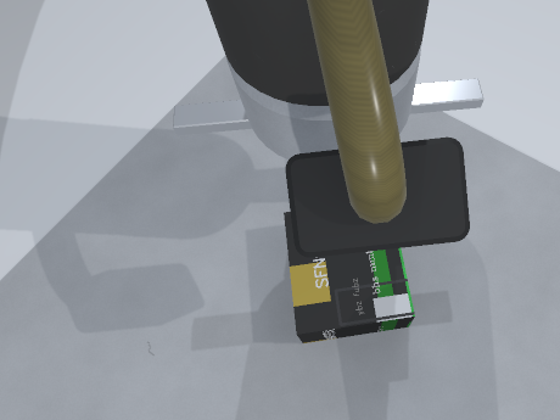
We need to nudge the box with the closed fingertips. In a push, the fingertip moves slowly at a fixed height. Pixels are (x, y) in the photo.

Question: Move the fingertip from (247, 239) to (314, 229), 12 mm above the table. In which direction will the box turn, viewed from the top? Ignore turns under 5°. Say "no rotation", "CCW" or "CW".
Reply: CW
